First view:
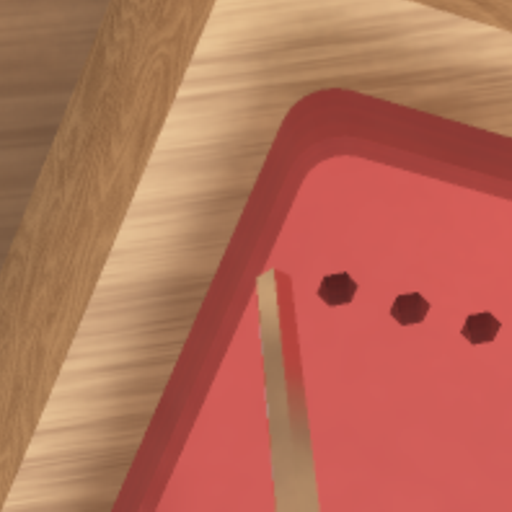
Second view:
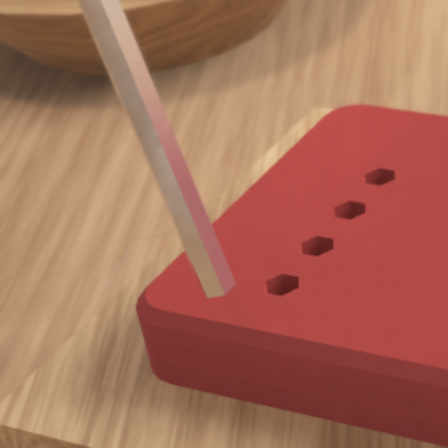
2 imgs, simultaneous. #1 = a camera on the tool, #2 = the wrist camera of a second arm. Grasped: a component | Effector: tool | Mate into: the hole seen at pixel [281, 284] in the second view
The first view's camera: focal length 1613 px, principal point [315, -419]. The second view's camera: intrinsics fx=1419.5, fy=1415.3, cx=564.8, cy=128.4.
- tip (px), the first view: [273, 285]
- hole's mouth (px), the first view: [337, 289]
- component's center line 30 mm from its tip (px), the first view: [296, 503]
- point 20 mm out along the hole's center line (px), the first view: [363, 448]
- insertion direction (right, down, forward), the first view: [-0.10, -0.27, 0.96]
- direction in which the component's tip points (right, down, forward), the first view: [-0.08, -0.12, 0.99]
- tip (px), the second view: [219, 289]
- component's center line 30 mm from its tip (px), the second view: [115, 40]
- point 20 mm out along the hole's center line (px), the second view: [251, 128]
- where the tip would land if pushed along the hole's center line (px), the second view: [227, 323]
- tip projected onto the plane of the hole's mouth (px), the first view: [270, 252]

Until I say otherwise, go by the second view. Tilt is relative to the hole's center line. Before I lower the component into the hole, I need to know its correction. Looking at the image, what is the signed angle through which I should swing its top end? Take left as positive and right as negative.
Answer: -9°

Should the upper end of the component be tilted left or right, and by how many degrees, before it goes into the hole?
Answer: Right, 9 degrees

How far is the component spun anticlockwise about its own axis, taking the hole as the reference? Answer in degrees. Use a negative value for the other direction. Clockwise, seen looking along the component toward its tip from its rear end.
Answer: 22

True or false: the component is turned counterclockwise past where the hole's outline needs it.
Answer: True

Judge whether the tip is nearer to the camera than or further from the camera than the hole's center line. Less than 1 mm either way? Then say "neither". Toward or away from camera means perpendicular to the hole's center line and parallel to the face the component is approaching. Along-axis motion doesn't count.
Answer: nearer

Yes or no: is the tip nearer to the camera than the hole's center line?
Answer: yes

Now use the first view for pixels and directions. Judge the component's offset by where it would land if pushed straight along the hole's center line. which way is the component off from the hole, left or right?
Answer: left

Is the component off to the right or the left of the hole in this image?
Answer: The left
